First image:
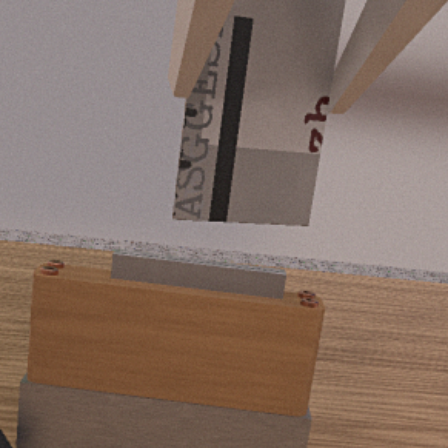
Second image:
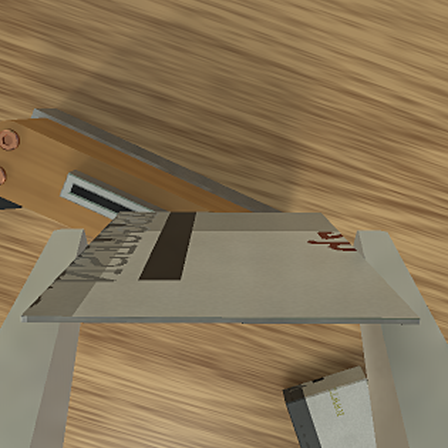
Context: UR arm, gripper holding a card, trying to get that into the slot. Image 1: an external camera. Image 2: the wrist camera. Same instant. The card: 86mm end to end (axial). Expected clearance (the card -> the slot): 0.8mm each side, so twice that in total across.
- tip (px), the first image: (242, 222)
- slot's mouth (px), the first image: (199, 261)
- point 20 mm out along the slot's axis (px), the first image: (207, 203)
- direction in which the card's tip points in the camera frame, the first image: [-0.11, 0.94, 0.32]
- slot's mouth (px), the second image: (160, 227)
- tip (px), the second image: (220, 213)
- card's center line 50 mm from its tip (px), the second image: (220, 257)
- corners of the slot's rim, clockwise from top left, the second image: (72, 184), (248, 262), (244, 270), (69, 192)
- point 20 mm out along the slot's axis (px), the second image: (152, 242)
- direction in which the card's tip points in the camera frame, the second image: [0.00, -0.23, 0.97]
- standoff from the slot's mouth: 13.0 mm
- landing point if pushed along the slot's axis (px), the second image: (220, 206)
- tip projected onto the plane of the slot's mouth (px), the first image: (237, 258)

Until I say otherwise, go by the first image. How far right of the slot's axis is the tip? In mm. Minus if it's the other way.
13.1

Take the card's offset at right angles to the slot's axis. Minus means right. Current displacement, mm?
-13.1 mm

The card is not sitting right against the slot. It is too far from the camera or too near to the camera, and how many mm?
Too far from the camera, by 13.3 mm.

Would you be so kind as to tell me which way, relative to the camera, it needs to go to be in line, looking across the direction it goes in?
Toward the camera

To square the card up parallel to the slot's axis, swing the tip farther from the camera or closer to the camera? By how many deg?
0°

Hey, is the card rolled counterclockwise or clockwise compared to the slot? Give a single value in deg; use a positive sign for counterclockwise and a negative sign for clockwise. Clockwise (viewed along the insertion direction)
24

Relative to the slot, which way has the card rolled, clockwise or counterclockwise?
counterclockwise
